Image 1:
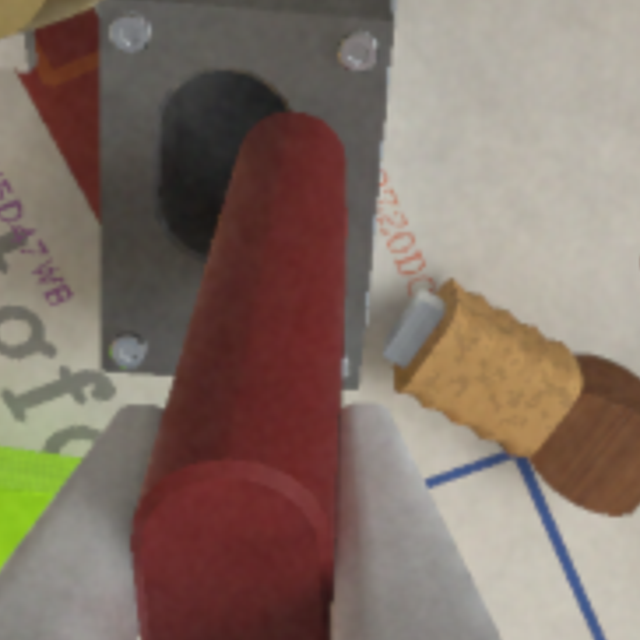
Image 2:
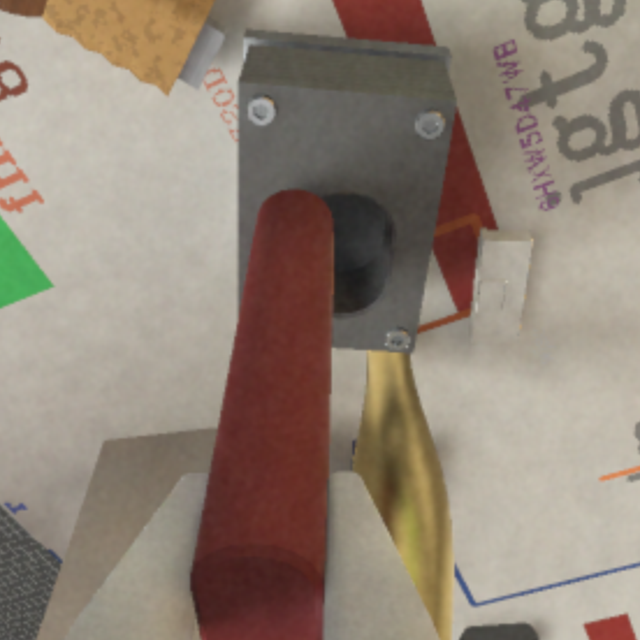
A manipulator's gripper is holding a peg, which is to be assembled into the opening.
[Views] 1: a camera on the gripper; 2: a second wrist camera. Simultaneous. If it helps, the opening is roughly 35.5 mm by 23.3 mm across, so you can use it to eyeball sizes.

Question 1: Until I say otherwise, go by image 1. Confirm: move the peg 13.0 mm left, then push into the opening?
Not yet. Twist the peg 5 deg clockwise, as seen from its rear end. Then make that move, and slide it straight in.

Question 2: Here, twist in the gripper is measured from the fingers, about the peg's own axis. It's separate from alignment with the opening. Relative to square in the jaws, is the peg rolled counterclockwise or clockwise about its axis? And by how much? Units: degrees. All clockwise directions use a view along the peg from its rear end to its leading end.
0 deg
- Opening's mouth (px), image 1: [224, 169]
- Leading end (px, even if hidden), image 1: [294, 193]
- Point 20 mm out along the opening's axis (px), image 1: [211, 210]
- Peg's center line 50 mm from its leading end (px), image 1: [276, 316]
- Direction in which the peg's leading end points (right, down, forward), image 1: [-0.01, -0.41, 0.91]
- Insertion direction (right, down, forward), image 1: [0.00, -0.41, 0.91]
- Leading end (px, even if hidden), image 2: [296, 243]
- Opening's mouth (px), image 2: [344, 258]
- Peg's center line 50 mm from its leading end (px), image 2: [284, 362]
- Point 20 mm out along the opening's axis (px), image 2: [344, 300]
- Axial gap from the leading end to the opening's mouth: 0.2 mm
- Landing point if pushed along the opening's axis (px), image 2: [296, 243]
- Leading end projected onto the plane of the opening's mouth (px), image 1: [294, 193]

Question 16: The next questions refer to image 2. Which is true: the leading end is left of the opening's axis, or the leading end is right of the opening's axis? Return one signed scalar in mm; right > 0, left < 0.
-12.5
